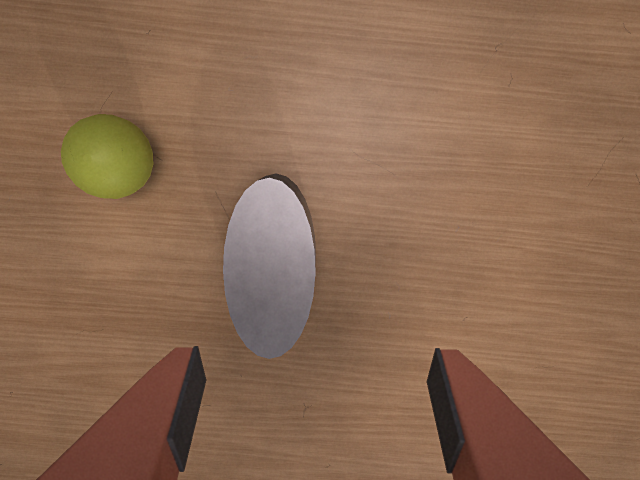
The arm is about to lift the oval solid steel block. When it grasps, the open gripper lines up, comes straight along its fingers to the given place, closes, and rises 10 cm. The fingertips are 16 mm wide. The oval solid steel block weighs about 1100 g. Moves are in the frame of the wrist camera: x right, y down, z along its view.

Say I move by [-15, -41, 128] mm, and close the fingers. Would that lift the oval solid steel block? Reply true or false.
false

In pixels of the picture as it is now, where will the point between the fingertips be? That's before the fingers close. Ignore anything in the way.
[293, 231]

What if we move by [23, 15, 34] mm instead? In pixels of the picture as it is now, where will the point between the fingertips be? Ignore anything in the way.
[380, 379]
